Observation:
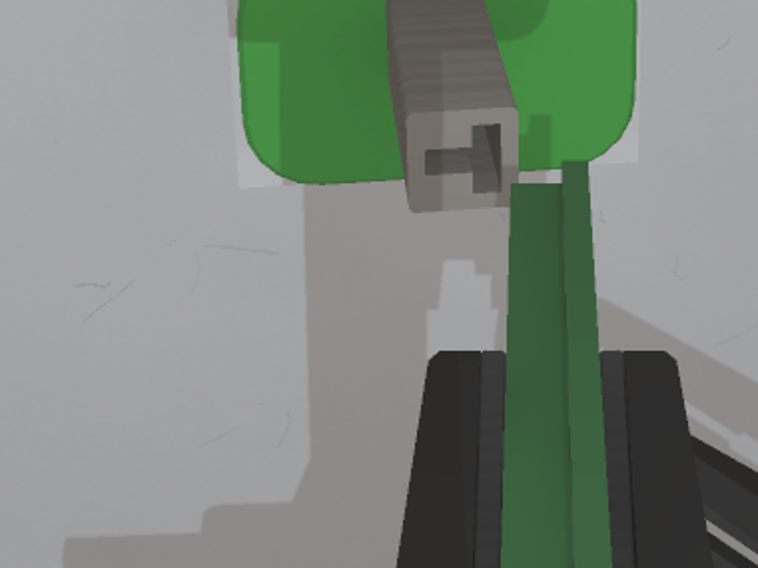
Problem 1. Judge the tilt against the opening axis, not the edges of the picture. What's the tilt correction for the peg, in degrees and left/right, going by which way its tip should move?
8° left
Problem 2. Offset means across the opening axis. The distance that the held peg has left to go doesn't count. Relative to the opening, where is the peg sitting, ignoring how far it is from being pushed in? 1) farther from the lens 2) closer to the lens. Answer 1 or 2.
2
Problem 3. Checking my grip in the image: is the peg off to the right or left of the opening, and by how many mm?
Right, 7.6 mm
